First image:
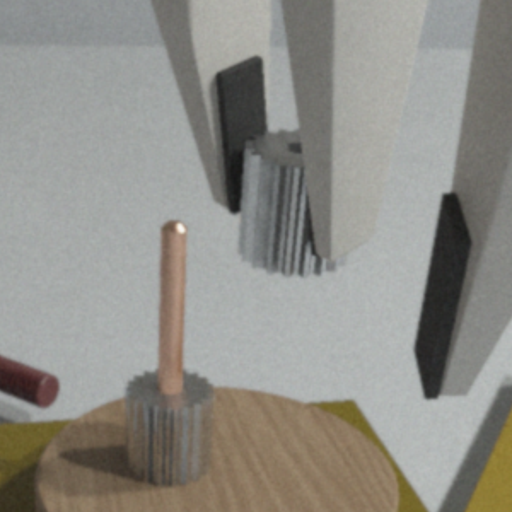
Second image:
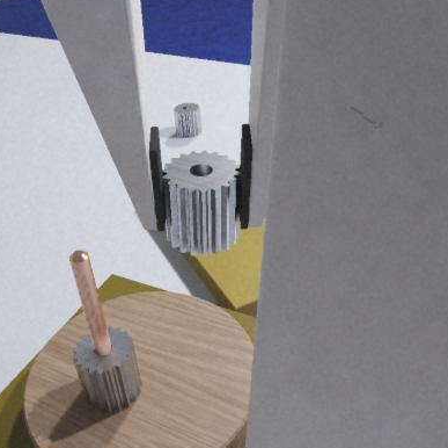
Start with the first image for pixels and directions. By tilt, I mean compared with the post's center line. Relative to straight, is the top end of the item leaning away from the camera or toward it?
It leans 4 degrees toward the camera.

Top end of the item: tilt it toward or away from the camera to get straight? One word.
away

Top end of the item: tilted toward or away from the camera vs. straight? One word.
toward

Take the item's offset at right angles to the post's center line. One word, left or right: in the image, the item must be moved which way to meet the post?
left

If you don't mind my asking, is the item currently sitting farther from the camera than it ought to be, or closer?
closer

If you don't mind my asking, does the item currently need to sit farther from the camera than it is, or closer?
farther
